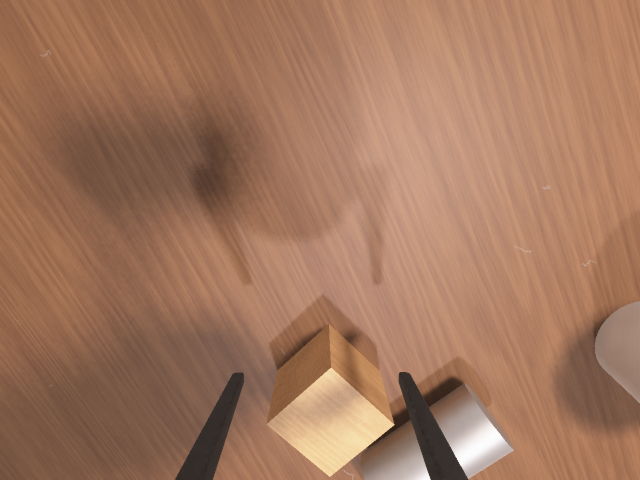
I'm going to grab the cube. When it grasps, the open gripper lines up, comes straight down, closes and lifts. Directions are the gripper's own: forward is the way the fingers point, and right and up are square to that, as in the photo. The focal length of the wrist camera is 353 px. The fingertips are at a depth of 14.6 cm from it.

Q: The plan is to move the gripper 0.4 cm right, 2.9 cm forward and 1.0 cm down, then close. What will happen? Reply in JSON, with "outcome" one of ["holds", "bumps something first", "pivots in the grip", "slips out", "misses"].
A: {"outcome": "slips out"}

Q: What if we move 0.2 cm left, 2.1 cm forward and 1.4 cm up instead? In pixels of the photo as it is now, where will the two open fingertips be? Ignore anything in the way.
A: (248, 323) and (386, 323)

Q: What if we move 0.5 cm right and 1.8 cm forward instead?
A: (262, 353) and (400, 353)

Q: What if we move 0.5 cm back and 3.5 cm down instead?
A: (245, 457) and (397, 457)

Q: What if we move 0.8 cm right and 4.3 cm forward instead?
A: (276, 328) and (396, 327)

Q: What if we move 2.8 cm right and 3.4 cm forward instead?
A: (313, 337) and (439, 336)

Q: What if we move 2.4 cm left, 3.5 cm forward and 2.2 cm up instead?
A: (208, 295) and (337, 295)

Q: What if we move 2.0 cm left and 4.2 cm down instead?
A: (203, 461) and (348, 461)
